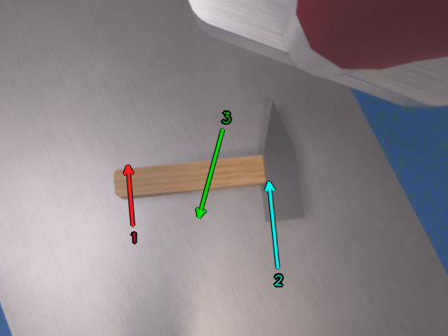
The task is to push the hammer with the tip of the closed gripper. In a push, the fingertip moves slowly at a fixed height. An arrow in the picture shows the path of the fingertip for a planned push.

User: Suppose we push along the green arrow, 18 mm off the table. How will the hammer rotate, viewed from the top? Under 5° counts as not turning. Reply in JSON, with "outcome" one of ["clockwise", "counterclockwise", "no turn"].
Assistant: {"outcome": "counterclockwise"}

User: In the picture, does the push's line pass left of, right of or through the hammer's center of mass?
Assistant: Left of it

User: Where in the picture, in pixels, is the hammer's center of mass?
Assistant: (271, 173)

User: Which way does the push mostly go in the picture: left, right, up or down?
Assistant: down

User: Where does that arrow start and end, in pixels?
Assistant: From (222, 129) to (199, 216)
